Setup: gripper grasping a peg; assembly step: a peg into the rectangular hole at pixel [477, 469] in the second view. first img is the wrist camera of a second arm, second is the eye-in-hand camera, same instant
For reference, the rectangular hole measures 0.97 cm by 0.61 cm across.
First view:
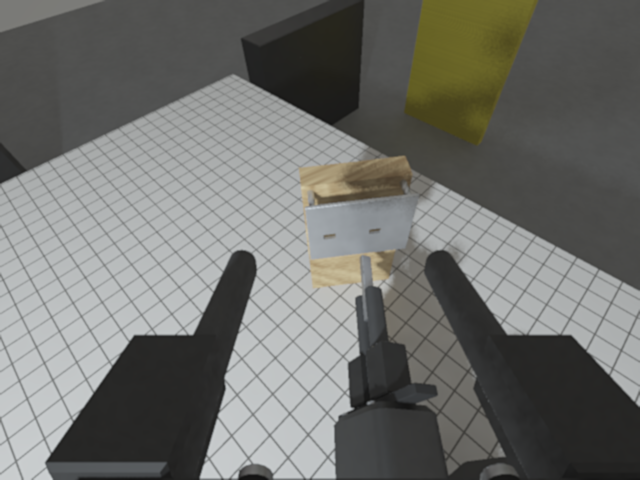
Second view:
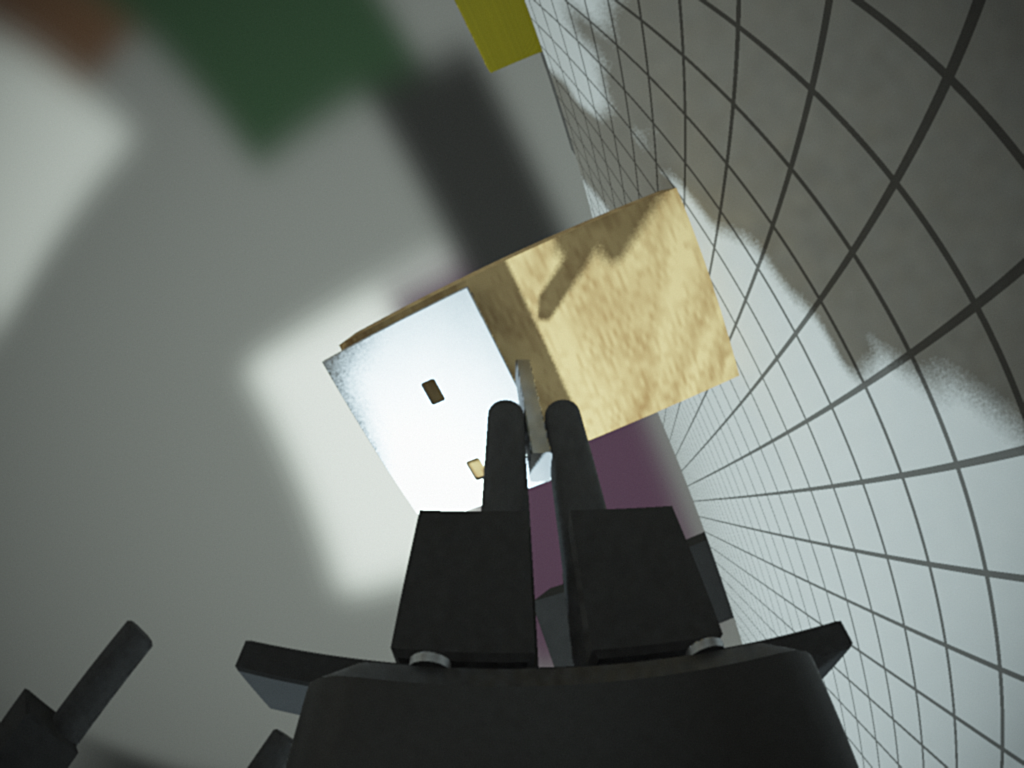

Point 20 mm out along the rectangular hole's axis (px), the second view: (471, 498)

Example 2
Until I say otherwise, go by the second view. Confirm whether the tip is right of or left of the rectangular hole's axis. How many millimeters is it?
Right, 11.6 mm

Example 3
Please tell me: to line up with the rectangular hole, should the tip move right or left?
Left
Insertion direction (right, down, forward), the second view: [0.05, -0.36, 0.93]
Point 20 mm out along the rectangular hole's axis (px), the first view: (333, 257)

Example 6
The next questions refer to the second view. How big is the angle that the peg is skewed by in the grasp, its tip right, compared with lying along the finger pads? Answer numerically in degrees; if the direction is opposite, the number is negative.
-3
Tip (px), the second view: (522, 370)
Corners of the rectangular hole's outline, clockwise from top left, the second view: (464, 462), (478, 456), (489, 476), (476, 481)
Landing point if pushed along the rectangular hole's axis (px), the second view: (522, 370)
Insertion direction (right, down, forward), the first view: [-0.12, -0.78, 0.61]

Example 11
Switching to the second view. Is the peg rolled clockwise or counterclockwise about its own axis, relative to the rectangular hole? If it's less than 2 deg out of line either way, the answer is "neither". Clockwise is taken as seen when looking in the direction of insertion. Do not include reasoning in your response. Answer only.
Clockwise

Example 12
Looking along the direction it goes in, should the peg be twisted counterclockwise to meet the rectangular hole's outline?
Yes.
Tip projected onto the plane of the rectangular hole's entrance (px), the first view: (364, 256)

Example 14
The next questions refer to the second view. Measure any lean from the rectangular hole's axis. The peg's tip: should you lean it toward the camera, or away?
away
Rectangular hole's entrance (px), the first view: (329, 236)

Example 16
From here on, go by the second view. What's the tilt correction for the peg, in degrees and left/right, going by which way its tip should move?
6° right

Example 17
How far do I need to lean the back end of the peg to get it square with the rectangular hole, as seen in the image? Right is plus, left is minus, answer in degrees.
-6°
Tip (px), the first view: (364, 257)
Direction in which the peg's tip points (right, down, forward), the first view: [0.00, -0.82, 0.57]

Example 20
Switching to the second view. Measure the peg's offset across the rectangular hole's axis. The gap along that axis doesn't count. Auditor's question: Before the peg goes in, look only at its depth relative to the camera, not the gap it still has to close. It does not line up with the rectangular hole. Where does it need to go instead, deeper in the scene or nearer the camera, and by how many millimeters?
Deeper in the scene, 43.2 mm

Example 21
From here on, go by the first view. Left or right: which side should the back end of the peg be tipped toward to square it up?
Right

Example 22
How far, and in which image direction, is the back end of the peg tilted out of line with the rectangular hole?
7° to the left

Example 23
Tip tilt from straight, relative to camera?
2° toward the camera.

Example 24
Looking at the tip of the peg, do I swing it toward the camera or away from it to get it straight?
Away
